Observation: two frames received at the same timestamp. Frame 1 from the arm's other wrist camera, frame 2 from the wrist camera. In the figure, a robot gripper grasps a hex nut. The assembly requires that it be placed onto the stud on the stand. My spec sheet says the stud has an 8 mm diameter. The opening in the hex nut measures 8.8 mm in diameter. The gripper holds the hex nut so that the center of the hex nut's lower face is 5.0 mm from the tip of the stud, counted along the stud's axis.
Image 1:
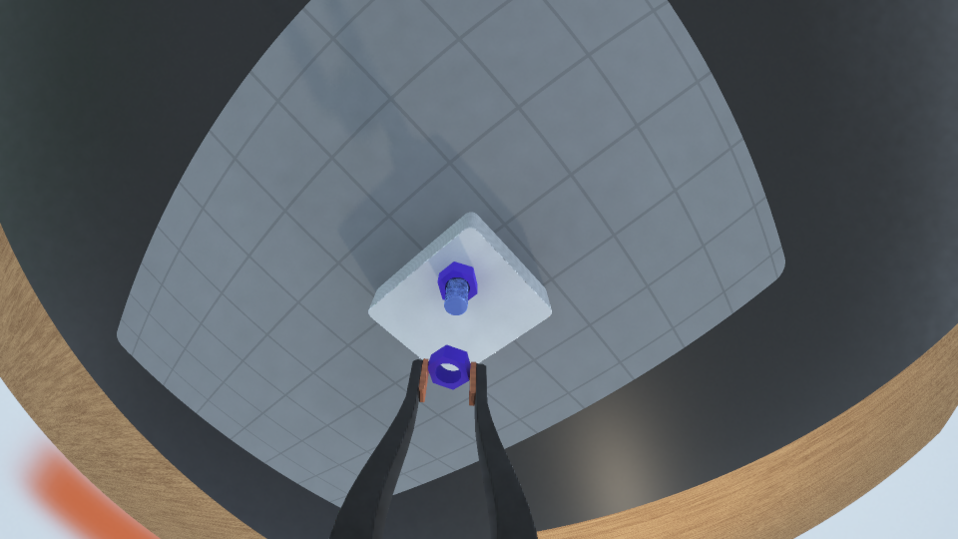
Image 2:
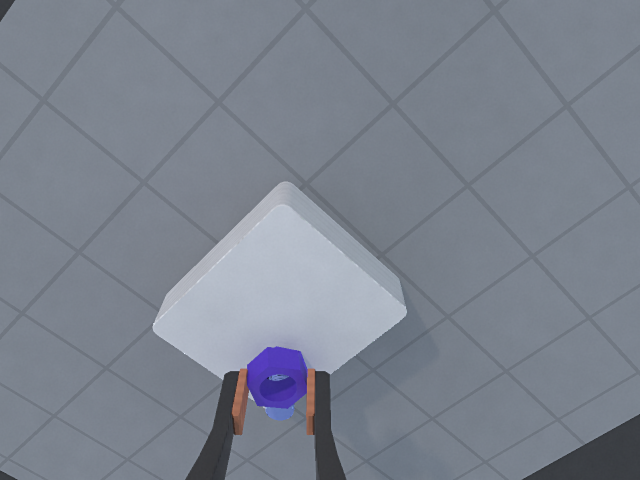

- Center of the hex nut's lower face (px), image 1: (451, 361)
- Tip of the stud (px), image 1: (455, 306)
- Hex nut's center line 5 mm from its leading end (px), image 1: (449, 370)
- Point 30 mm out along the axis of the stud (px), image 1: (450, 369)
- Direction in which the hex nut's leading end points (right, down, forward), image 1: [0.11, -0.43, 0.90]
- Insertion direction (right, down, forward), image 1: [0.00, -0.48, 0.88]
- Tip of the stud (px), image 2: (279, 410)
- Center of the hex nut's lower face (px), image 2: (277, 367)
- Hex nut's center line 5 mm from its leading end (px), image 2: (278, 382)
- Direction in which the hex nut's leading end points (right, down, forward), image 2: [-0.11, -0.51, 0.85]
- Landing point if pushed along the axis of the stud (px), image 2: (278, 353)
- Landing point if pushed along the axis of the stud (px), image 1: (452, 351)
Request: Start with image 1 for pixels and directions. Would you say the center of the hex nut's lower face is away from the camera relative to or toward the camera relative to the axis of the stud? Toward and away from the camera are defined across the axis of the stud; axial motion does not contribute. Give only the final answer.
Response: Away
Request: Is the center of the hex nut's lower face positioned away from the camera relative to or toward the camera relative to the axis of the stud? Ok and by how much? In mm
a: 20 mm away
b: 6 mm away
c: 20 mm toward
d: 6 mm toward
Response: a
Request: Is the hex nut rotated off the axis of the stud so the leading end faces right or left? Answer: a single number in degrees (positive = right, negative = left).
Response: 7
